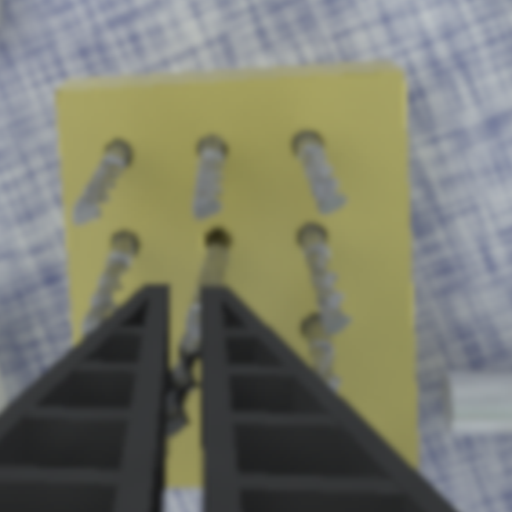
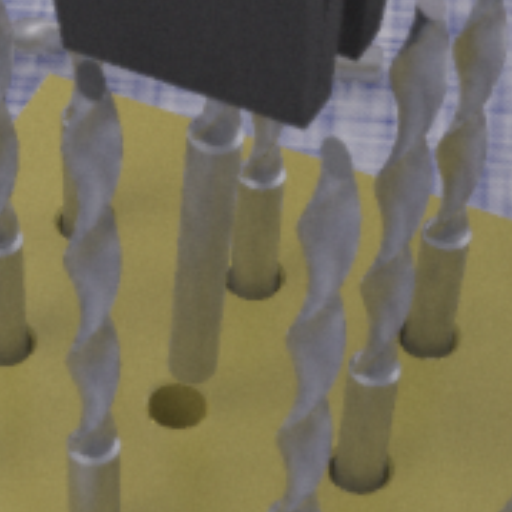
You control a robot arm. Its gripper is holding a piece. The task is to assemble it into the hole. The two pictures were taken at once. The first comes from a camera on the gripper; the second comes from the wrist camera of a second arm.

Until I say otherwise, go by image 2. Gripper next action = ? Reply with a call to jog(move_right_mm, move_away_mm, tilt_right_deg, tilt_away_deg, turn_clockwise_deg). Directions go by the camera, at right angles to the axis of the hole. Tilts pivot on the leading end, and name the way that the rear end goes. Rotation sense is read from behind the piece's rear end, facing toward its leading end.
jog(-1.0, 0.4, -2, 6, 0)
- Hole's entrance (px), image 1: (217, 241)
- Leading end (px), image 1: (217, 255)
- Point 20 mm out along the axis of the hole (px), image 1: (216, 274)
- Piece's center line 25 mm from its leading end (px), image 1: (202, 313)
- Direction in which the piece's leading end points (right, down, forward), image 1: [0.19, -0.20, 0.96]
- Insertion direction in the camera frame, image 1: [0.12, -0.13, 0.98]
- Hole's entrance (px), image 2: (177, 403)
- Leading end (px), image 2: (191, 367)
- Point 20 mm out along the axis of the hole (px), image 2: (185, 220)
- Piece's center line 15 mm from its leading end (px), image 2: (204, 243)
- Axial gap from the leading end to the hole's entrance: 0.0048 m
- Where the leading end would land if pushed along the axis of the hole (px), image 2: (189, 408)
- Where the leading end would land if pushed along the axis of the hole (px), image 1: (217, 247)
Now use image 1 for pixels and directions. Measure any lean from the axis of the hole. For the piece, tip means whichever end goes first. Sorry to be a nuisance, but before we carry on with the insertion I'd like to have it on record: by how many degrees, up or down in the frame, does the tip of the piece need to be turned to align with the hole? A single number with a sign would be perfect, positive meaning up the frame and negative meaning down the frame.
-4°
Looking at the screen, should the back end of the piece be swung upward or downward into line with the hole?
upward
